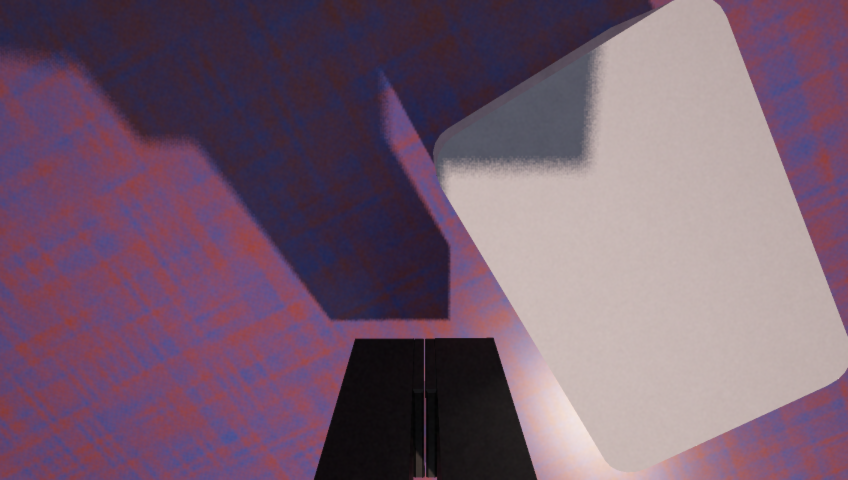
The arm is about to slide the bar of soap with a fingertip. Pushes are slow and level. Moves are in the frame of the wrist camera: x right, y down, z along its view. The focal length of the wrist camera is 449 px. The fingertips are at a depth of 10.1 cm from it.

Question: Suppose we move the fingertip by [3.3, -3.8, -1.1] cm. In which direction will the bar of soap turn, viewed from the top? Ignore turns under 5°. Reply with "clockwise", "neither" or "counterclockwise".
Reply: clockwise

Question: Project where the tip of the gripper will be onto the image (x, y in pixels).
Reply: [591, 201]
